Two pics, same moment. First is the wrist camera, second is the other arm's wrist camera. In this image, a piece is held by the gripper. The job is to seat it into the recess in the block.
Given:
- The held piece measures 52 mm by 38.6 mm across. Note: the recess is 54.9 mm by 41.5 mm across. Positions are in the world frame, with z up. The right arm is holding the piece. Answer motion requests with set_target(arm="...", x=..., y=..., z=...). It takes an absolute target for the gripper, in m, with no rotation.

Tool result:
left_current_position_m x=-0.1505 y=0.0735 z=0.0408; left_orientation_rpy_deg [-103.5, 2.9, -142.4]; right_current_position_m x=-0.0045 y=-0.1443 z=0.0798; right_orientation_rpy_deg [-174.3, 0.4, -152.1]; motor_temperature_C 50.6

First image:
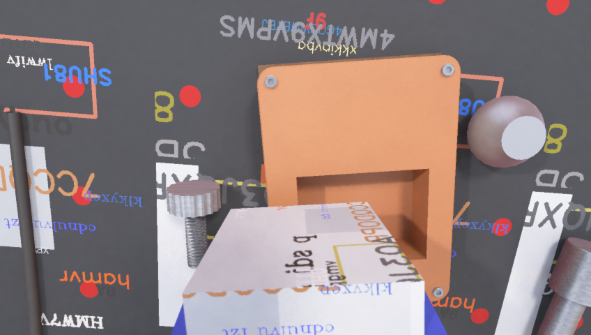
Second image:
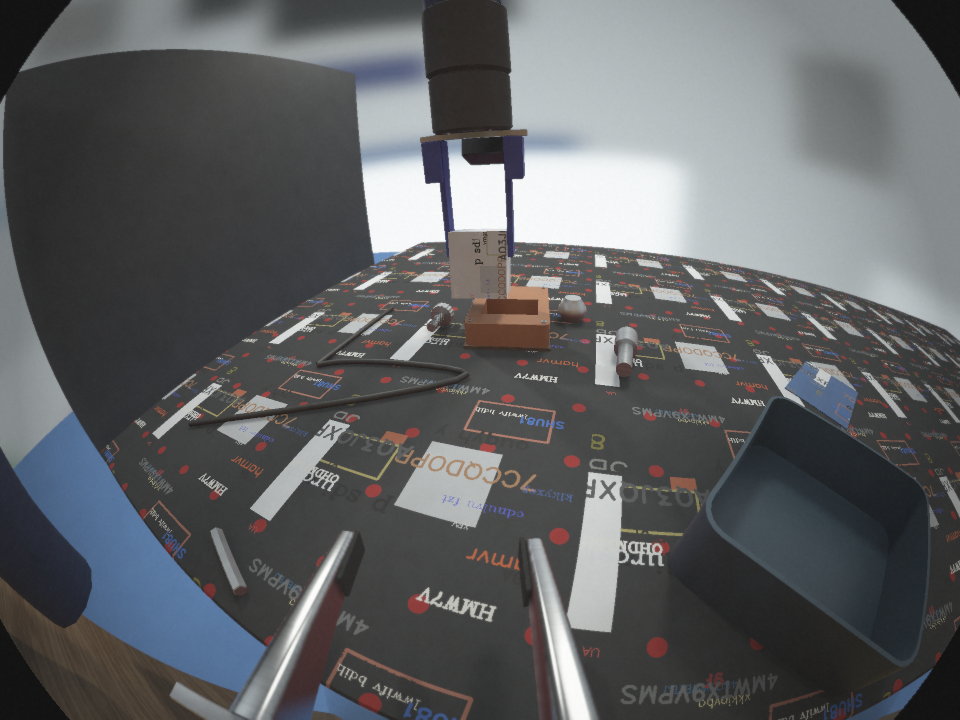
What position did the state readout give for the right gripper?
x=-0.0045 y=-0.1443 z=0.0798
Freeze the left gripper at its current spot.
set_target(arm="left", x=-0.1505, y=0.0735, z=0.0408)
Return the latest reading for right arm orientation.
[-174.3, 0.4, -152.1]
